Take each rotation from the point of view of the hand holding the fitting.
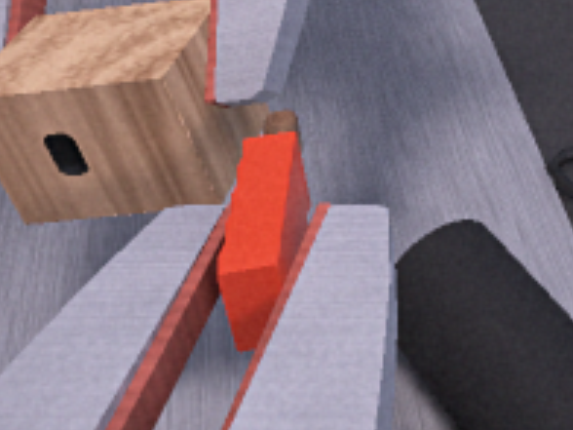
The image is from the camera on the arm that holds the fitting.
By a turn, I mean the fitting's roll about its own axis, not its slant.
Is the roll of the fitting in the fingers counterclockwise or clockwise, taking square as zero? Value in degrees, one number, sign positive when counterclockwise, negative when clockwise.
0
